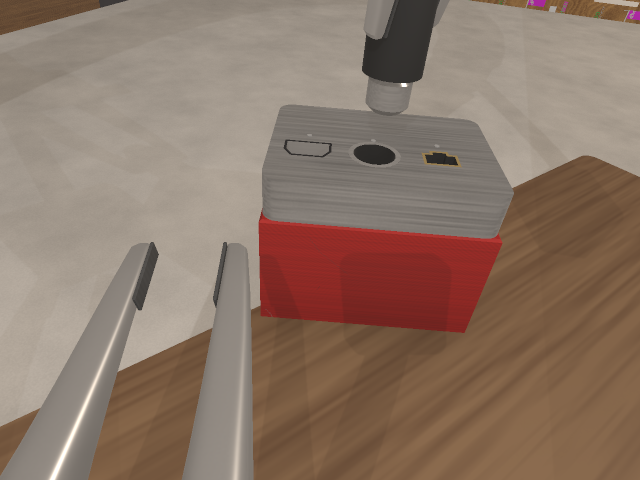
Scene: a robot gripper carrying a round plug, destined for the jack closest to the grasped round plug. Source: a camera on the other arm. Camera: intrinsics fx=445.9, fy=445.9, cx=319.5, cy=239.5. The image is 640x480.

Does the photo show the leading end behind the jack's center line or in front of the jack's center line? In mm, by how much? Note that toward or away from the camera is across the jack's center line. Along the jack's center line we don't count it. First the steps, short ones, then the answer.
Leading end at (385, 109), jack at (374, 154)
Gap along the axis ≈ 14.9 mm
Pushed straight in, it lands at (379, 145)
Its miss has a component of 9.5 px away from the viewer
Scale that way ≈ 1.18 px/mm
Offset = 9.5 / 1.18 = 8.1 mm
Answer: 8.1 mm behind
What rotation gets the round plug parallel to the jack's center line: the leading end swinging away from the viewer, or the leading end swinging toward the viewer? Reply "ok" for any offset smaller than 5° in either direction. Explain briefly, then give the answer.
Leading end at (385, 109)
30 mm back along its center line: (400, 24)
If it were straight, that would be at (400, 24)
The difference has a component of 0.0 px toward the viewer
At about 0.72 px/mm, that's 0.0 / 0.72 = 0.0 mm
Its top leans asin(0.0 / 30) = 0° that way
Answer: ok
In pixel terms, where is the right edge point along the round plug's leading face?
(400, 111)
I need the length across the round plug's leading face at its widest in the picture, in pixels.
30
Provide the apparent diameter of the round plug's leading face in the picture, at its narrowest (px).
12
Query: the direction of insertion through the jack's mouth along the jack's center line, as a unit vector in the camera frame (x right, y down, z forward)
[-0.07, 0.77, 0.63]
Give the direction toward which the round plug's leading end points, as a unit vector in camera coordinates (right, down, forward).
[-0.07, 0.77, 0.63]
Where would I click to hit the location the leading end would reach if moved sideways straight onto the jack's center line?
(380, 117)
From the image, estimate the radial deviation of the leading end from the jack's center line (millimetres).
8.2
